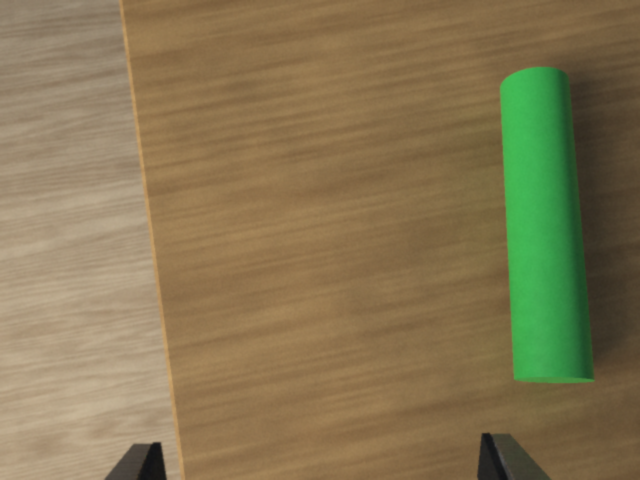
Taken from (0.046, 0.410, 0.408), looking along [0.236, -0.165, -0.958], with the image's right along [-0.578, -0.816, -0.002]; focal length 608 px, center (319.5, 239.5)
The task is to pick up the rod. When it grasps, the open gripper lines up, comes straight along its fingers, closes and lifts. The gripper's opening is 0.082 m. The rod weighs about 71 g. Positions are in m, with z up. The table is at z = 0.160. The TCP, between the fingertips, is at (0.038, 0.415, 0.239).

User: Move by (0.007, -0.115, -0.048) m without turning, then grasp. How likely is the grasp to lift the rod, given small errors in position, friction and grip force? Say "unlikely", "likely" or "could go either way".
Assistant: unlikely
